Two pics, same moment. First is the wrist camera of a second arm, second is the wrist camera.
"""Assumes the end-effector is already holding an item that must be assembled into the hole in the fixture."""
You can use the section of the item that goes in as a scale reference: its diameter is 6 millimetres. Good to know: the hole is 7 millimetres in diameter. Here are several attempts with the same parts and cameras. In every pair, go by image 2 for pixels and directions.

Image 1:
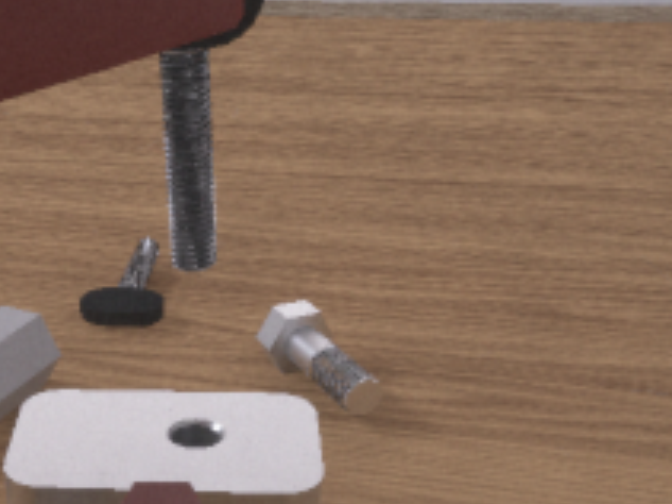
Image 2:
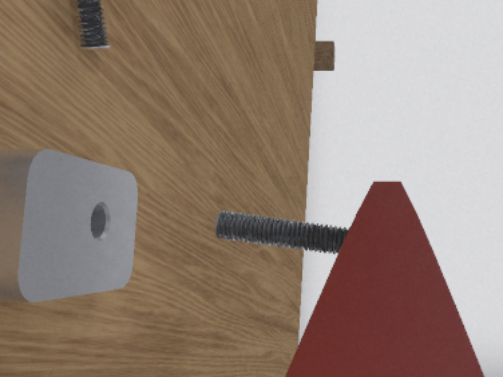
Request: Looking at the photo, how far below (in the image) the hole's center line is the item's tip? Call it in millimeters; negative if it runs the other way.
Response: 0.2
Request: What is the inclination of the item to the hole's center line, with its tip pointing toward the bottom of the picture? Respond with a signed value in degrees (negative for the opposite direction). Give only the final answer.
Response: -7
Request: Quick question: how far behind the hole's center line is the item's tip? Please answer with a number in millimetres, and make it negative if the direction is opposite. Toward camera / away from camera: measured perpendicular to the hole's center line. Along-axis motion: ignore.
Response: -0.4
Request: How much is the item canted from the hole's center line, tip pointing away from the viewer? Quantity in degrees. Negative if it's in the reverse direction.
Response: 3
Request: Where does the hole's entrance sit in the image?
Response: (100, 221)
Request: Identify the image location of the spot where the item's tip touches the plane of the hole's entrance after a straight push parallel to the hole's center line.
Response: (99, 222)
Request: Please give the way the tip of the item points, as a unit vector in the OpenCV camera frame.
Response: [-0.98, -0.11, 0.14]

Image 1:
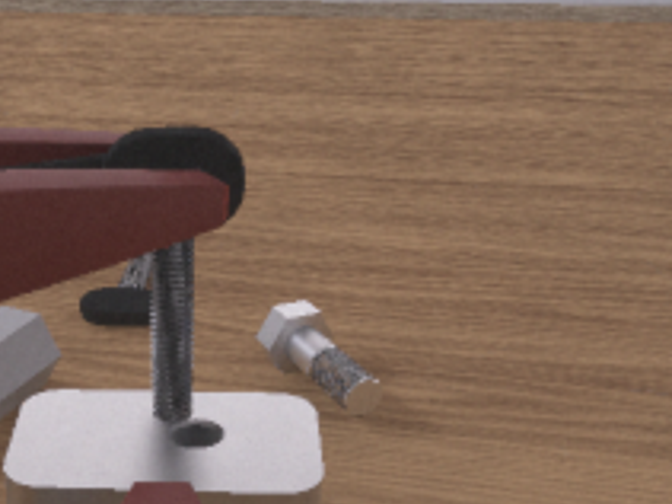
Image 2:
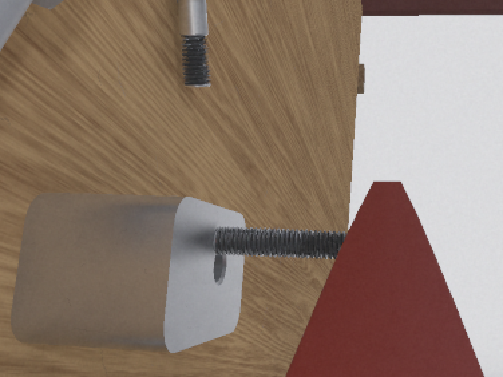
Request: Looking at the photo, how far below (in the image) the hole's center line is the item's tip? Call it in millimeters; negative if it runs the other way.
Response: -5.2
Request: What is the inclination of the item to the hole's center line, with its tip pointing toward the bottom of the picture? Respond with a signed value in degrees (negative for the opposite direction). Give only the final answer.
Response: 0
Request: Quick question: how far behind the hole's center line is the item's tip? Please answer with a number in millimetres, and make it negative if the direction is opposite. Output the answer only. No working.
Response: -3.4
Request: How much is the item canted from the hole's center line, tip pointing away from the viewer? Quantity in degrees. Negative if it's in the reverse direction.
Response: 0
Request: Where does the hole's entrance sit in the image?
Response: (220, 265)
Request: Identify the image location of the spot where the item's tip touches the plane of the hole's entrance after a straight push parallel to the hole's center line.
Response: (217, 240)
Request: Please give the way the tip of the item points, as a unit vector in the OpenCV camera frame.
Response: [-0.99, -0.02, 0.12]

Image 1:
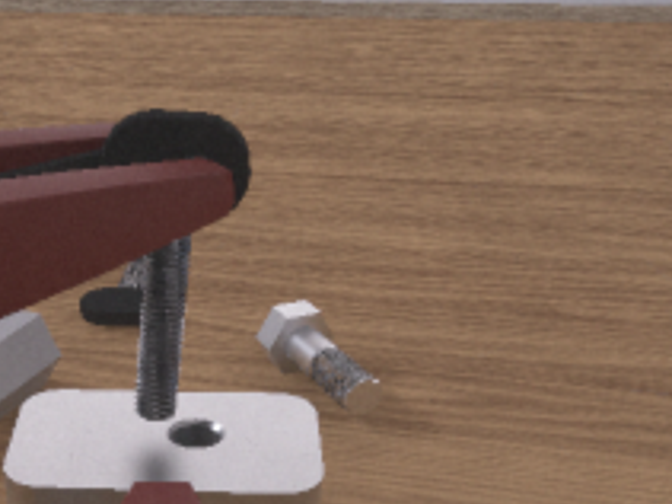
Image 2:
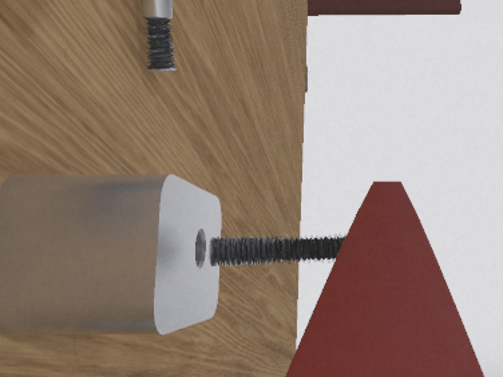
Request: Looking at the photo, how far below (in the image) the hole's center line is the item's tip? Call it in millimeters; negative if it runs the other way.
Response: 0.6
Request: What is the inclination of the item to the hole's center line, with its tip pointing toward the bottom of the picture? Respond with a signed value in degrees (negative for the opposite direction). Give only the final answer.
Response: 1
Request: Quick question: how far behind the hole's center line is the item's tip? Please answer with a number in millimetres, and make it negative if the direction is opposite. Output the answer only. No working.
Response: -5.7
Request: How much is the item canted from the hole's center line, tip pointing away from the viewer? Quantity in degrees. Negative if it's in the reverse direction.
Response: -4
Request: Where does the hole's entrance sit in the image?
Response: (200, 248)
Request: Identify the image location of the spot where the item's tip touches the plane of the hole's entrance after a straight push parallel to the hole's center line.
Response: (192, 251)
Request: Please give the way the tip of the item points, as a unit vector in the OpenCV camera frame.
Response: [-1.00, 0.02, -0.06]

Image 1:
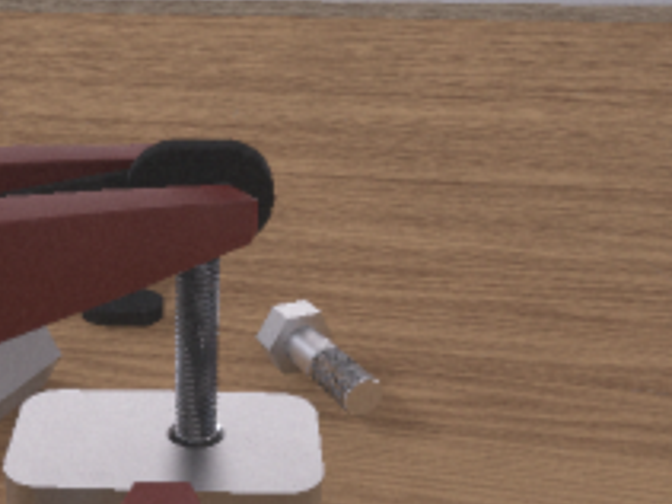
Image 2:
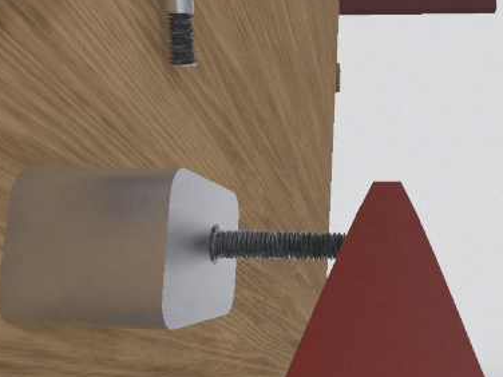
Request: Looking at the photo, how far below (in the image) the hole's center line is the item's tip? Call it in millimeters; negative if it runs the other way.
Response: 0.0
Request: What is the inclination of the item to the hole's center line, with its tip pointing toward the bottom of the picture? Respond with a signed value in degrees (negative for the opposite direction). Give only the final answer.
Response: 0
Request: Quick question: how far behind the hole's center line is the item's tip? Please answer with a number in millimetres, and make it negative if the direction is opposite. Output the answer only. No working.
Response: 0.0
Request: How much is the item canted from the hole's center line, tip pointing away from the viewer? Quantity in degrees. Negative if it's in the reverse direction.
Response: 0
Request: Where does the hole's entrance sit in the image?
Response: (215, 244)
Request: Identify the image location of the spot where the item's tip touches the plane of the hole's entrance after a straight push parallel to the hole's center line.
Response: (215, 244)
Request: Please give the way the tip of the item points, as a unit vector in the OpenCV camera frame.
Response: [-1.00, -0.01, 0.08]
